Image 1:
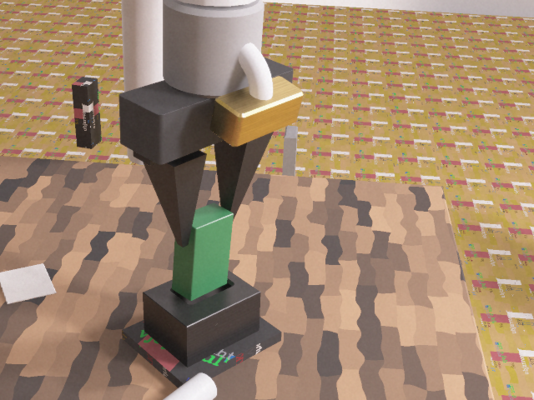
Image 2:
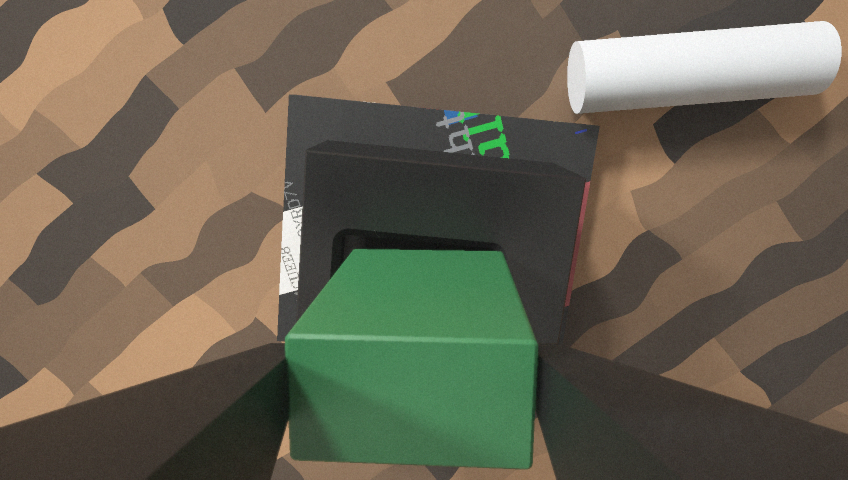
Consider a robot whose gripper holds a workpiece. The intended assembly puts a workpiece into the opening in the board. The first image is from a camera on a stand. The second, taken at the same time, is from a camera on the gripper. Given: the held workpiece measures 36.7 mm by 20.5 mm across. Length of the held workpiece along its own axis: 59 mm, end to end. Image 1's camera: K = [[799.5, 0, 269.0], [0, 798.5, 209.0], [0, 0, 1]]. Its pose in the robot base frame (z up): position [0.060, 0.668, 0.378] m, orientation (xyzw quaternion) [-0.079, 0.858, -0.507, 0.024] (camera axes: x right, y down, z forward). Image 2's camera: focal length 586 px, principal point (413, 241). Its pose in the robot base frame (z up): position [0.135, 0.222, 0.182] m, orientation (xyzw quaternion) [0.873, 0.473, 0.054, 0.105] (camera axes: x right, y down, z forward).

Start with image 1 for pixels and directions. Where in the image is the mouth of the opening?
(202, 286)
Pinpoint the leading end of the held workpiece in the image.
(199, 286)
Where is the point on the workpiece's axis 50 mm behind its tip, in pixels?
(204, 226)
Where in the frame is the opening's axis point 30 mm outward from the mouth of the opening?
(202, 252)
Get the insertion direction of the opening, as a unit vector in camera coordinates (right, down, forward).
[-0.04, 0.87, 0.49]
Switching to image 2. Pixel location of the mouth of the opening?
(415, 287)
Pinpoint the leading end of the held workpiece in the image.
(427, 290)
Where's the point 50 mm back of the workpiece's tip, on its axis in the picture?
(413, 377)
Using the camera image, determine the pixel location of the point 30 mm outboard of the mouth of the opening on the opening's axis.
(415, 334)
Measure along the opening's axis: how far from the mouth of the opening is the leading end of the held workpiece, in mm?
1.6 mm
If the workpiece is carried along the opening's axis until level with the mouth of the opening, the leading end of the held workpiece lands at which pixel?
(426, 288)
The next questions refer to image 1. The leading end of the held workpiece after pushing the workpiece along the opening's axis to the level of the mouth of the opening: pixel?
(199, 288)
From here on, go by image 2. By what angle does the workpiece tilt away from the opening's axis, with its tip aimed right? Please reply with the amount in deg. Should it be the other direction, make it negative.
3
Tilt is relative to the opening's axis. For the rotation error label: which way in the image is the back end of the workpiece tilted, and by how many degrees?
Left, 3°
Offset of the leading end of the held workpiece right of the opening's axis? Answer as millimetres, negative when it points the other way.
2.7
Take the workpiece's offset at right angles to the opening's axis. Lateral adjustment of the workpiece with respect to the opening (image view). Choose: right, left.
Left
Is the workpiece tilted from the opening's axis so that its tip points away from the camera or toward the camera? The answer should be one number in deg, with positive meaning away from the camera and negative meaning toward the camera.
2
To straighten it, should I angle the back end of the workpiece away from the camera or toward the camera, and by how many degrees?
Away from the camera, 2 degrees
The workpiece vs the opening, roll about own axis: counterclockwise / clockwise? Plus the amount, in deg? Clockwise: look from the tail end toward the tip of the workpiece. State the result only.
Counterclockwise, 6°
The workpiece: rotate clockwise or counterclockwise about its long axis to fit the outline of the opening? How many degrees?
Clockwise, 6°
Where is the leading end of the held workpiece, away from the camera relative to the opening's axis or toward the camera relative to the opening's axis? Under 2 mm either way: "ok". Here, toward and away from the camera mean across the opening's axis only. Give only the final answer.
ok
